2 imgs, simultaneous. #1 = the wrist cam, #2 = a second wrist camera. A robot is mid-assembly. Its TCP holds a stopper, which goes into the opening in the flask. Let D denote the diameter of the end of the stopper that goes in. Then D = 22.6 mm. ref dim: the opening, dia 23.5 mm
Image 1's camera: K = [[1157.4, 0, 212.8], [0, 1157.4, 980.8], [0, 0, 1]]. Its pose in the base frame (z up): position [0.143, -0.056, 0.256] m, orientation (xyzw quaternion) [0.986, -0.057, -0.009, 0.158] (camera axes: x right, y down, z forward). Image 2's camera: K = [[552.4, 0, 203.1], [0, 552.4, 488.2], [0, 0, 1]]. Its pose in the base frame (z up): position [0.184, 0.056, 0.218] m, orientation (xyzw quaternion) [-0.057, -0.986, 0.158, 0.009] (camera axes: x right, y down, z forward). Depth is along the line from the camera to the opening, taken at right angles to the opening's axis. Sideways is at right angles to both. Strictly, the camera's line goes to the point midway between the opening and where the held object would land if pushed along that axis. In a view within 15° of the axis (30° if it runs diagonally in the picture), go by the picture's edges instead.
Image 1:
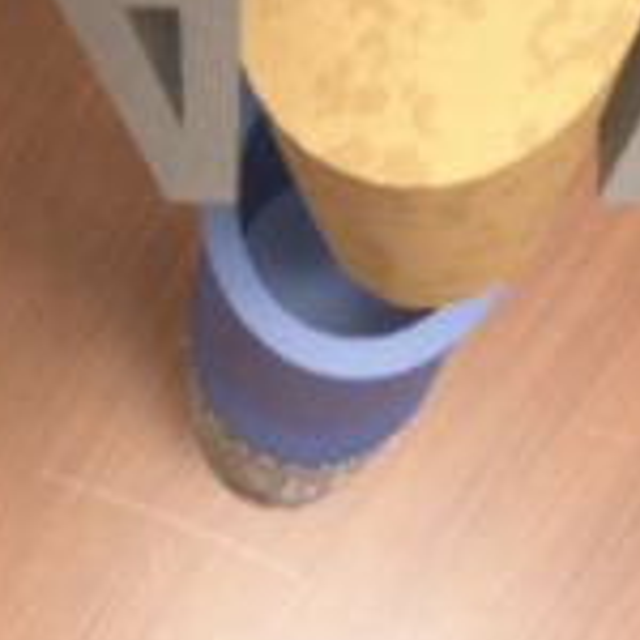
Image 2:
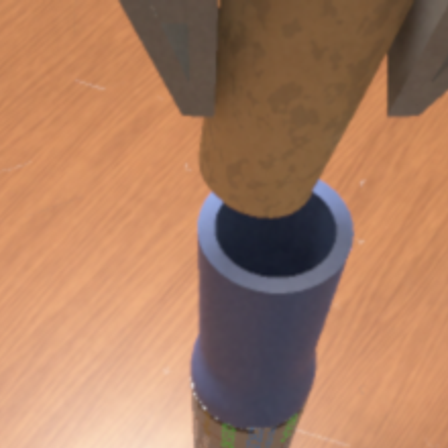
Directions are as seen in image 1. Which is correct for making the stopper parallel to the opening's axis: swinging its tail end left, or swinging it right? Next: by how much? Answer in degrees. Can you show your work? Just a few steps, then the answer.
Leading end at (437, 166)
20 mm back along its center line: (438, 54)
If it were straight, that would be at (494, 58)
The difference has a component of 52.7 px left
At about 15.44 px/mm, that's 52.7 / 15.44 = 3.4 mm
Its tail end leans asin(3.4 / 20) = 10° that way, so its leading end points right
=> 10° right
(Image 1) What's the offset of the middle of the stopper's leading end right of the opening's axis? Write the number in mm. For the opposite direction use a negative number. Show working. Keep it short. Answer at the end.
Leading end at (437, 166), opening at (364, 196)
Gap along the axis ≈ 11.9 mm
Pushed straight in, it lands at (414, 213)
Its miss has a component of 52.5 px right
Scale that way ≈ 11.06 px/mm
Offset = 52.5 / 11.06 = 4.7 mm
=> 4.7
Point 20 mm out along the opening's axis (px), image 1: (397, 107)
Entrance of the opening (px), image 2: (275, 227)
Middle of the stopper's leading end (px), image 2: (257, 168)
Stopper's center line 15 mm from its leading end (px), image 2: (284, 82)
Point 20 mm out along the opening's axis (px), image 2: (291, 130)
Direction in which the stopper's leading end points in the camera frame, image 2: [-0.18, 0.29, 0.94]
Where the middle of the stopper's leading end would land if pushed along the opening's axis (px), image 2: (251, 221)
